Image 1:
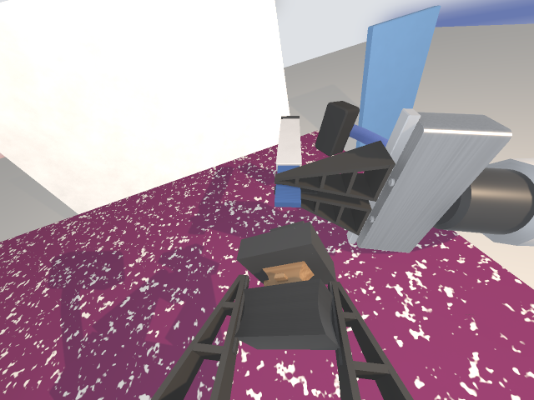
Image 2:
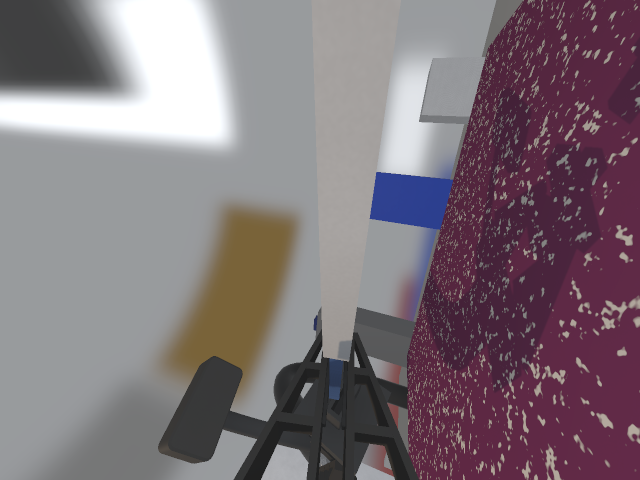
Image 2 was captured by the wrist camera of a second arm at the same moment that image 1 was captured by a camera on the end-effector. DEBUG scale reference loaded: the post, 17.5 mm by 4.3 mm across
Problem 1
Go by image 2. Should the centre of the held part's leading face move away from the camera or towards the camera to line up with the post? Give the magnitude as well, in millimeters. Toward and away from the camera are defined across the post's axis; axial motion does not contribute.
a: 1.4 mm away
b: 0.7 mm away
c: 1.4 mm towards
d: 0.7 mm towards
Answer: a
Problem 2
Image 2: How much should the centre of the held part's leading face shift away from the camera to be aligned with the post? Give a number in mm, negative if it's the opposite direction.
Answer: 1.4
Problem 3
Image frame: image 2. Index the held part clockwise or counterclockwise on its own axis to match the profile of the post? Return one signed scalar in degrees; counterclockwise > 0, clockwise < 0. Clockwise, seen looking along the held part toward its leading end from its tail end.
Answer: -25
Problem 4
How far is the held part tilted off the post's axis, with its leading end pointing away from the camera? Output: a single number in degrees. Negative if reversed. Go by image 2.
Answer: 0
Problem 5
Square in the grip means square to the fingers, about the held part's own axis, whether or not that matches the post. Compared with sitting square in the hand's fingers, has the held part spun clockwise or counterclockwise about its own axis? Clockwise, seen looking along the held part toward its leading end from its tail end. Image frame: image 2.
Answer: Counterclockwise
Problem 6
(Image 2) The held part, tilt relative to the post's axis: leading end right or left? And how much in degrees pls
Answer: 0 degrees
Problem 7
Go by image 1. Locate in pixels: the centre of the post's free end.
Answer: (287, 204)
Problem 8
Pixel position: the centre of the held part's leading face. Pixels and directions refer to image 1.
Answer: (289, 229)
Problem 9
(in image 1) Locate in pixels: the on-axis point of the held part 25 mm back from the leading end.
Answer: (288, 266)
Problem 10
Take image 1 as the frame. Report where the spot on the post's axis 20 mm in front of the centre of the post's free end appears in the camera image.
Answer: (286, 228)
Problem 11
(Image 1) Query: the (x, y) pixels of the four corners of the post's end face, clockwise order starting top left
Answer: (274, 202), (301, 202), (300, 207), (274, 206)
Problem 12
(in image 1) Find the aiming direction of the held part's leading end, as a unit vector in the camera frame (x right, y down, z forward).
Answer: [0.10, -0.67, 0.73]
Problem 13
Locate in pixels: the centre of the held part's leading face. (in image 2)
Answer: (344, 394)
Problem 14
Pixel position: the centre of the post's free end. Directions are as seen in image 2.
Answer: (336, 377)
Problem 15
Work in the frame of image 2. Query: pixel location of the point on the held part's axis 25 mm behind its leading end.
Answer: (342, 408)
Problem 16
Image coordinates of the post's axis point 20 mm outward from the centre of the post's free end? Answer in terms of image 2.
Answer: (335, 391)
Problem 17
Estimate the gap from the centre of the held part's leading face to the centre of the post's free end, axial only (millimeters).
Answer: 16.7
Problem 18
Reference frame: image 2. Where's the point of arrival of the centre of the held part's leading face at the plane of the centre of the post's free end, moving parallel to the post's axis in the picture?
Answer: (346, 382)
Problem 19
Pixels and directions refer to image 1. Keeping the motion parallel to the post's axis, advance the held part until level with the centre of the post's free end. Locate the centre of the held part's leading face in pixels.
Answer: (289, 209)
